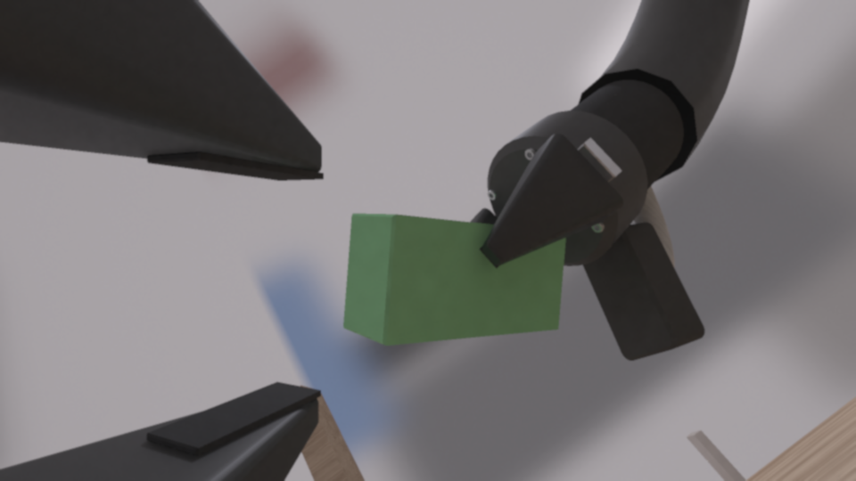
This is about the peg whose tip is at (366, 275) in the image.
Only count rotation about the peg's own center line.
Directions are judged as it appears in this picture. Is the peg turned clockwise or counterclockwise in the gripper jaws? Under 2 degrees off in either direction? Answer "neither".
clockwise
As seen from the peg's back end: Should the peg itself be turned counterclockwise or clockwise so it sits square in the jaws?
clockwise
